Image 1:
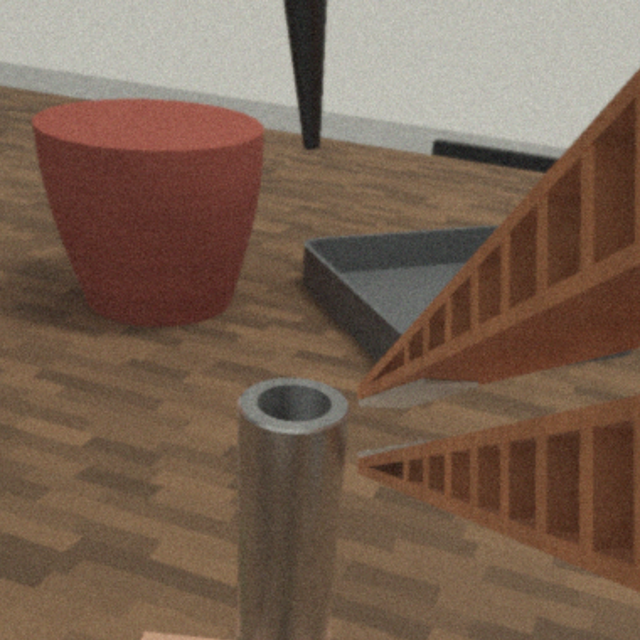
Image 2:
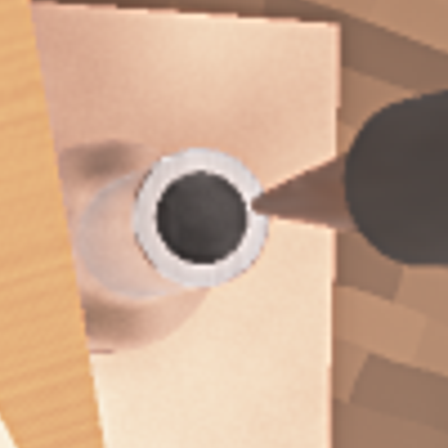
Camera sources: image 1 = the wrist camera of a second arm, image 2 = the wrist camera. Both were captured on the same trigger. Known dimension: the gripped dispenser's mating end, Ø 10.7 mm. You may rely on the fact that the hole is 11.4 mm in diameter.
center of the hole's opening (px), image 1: [294, 402]
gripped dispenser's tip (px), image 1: [312, 147]
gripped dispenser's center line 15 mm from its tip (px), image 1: [305, 11]
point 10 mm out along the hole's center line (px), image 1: [296, 341]
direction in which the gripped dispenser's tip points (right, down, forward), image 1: [0.04, 0.83, 0.56]
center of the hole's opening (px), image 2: [202, 217]
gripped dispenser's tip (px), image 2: [259, 205]
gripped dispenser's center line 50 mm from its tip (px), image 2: [438, 180]
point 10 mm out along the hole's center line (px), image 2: [218, 212]
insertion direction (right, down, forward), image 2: [-0.32, 0.00, 0.95]
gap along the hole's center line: 36.4 mm
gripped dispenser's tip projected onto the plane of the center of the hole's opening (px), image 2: [195, 224]
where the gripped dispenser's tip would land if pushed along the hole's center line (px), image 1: [299, 400]

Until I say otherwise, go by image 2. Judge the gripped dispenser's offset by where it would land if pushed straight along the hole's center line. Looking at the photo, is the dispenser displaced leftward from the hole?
Yes

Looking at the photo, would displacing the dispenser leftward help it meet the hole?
No

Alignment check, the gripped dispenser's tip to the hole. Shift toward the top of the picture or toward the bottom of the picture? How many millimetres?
up, 0.8 mm

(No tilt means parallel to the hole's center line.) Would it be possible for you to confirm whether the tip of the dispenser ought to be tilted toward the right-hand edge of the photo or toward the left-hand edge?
It ought to be tilted toward the right-hand edge.

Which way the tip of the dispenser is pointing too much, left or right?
It points too much to the left.

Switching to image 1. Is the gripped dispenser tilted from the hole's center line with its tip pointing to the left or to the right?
right

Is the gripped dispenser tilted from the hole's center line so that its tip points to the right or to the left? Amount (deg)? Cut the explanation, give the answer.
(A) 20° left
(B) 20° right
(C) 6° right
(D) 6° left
C
